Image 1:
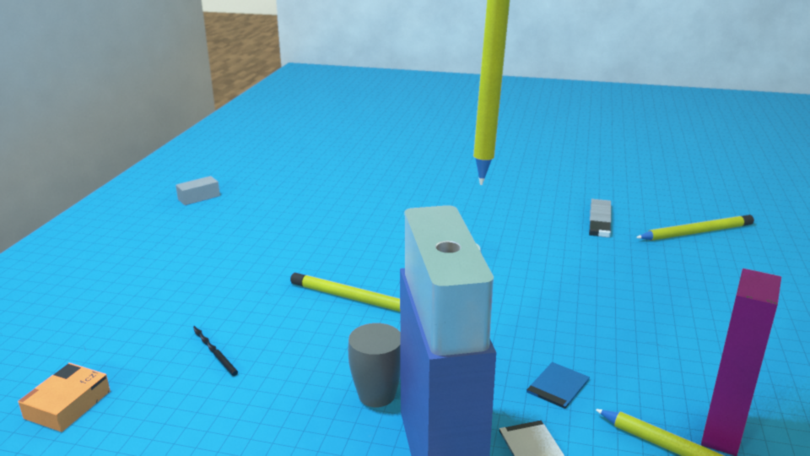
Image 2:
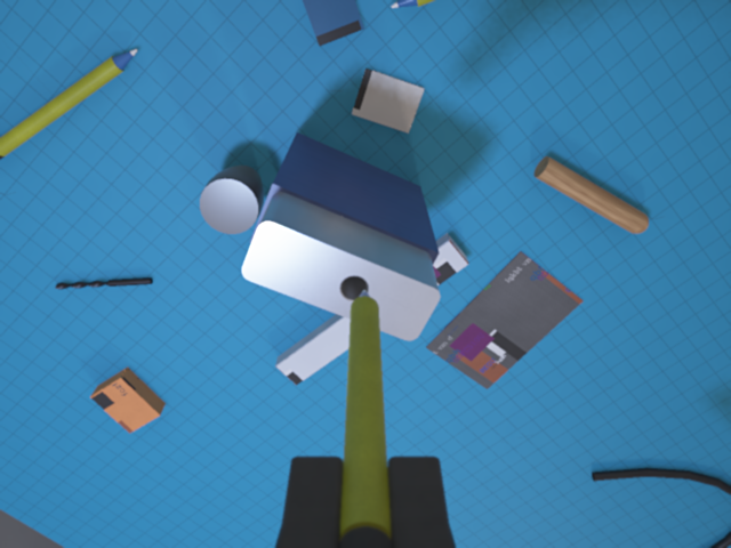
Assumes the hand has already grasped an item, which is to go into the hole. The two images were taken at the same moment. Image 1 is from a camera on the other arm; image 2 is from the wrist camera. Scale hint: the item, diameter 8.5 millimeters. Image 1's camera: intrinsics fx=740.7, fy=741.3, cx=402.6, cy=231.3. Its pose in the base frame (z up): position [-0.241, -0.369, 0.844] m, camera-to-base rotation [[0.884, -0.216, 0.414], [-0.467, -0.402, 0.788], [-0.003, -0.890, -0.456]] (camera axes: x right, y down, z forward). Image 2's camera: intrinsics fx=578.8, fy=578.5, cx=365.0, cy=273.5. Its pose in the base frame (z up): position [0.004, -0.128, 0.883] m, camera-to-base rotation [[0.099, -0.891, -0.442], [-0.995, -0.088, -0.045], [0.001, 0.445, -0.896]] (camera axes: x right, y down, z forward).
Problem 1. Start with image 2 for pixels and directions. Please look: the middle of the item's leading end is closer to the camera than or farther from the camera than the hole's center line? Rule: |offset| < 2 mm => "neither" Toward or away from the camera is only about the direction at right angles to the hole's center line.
closer

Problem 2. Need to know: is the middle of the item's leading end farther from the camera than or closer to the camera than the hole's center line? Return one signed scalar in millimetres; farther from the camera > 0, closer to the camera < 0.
-13

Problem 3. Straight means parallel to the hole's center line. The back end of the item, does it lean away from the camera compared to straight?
No

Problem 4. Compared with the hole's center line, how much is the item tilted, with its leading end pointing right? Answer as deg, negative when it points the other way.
0
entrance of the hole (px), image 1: (448, 246)
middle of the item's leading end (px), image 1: (481, 184)
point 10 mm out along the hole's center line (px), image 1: (448, 225)
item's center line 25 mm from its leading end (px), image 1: (486, 126)
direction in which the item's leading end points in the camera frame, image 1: [-0.04, 0.90, 0.43]
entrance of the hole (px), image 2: (354, 288)
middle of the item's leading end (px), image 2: (364, 291)
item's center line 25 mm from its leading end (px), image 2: (364, 329)
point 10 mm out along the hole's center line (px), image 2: (353, 301)
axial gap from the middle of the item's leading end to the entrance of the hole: 27 mm
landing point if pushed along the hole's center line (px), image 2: (364, 255)
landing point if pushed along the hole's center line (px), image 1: (478, 242)
